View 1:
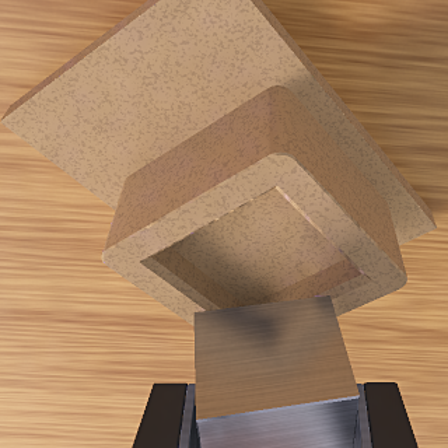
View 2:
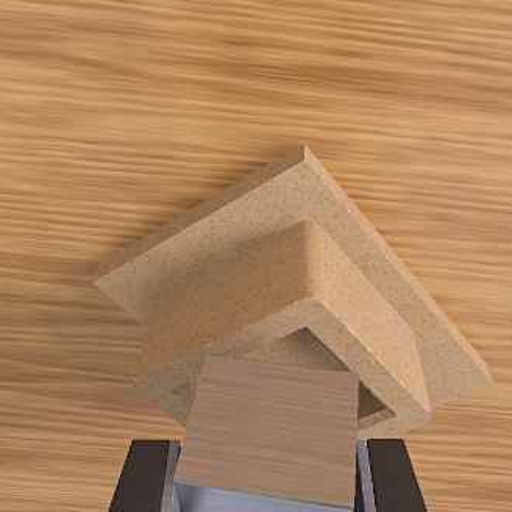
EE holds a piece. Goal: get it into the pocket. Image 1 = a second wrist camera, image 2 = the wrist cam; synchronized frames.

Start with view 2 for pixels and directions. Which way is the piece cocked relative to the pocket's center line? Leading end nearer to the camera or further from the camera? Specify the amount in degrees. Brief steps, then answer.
If it were straight, the piece would be seen about 56° from end-on
It's seen about 62° from end-on
Its rear end leans 62 - 56 = 6° further from the camera, so its leading end points nearer to the camera
Answer: 6 deg nearer
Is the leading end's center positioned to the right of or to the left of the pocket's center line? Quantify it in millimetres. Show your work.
Leading end at (281, 403), pocket at (284, 403)
Gap along the axis ≈ 9.7 mm
Pushed straight in, it lands at (281, 362)
Its miss has a component of 3.8 px to the left
Scale that way ≈ 4.42 px/mm
Offset = 3.8 / 4.42 = 0.9 mm
Answer: 0.9 mm left
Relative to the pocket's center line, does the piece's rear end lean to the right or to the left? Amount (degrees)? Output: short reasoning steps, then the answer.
Leading end at (281, 403)
10 mm back along its center line: (274, 452)
If it were straight, that would be at (280, 450)
The difference has a component of 6.6 px to the left
At about 5.19 px/mm, that's 6.6 / 5.19 = 1.3 mm
Its rear end leans asin(1.3 / 10) = 7° that way, so its leading end points to the right
Answer: 7 deg left
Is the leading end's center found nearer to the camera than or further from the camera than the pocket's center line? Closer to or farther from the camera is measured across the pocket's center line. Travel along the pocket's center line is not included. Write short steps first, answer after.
View 2: leading end at (281, 403), pocket at (284, 403)
View 1: leading end at (264, 347), pocket at (258, 271)
Let g be the gap along the axis, d the offset away from view 2's camera, and s the offset to the right in view 2
s ≈ -0.9 mm
In view 2 it looks 0.0 mm out along the axis: 0.83 g + 0.56 d = 0.0
In view 1 it looks 16.6 mm out along the axis: 0.78 g - 0.62 d + 0.02 s = 16.6
Solving: g = 9.8 mm, d = -14.5 mm
Answer: nearer
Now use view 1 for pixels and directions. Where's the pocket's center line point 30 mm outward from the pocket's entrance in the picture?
(257, 405)
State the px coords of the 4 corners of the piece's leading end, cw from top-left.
(193, 311), (329, 294), (324, 378), (203, 395)
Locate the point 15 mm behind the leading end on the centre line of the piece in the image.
(273, 410)
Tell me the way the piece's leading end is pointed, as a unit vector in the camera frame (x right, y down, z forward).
[-0.15, -0.49, 0.86]
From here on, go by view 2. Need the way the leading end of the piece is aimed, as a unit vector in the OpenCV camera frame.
[0.14, -0.60, 0.78]
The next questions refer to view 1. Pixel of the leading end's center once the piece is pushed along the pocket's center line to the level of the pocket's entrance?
(264, 310)
